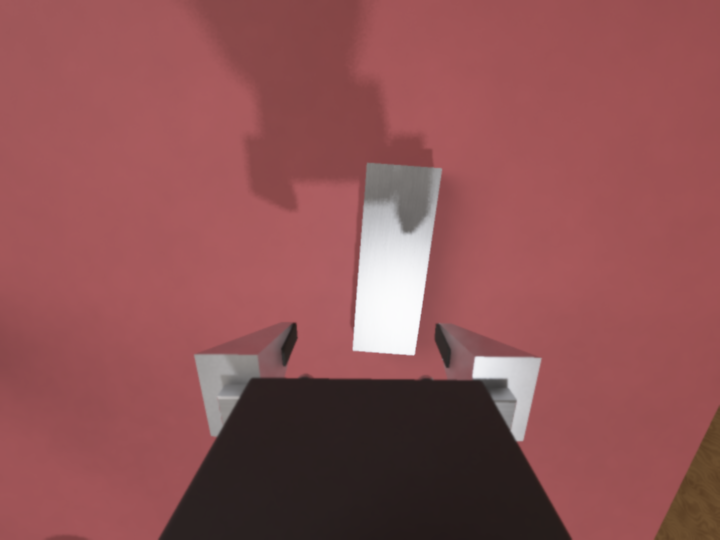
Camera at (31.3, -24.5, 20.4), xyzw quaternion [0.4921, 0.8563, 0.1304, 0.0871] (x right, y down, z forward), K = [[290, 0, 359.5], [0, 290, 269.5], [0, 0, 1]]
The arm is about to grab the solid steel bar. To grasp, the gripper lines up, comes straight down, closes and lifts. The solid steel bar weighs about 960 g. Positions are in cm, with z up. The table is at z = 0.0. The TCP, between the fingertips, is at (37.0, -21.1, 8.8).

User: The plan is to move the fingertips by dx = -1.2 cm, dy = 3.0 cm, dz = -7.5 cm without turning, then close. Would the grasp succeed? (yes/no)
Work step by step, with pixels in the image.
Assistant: Open fingertips: (367, 282) and (456, 282)
Their height above the table: 1.3 cm
Way in: a finger hits the solid steel bar at (365, 291).
Answer: no
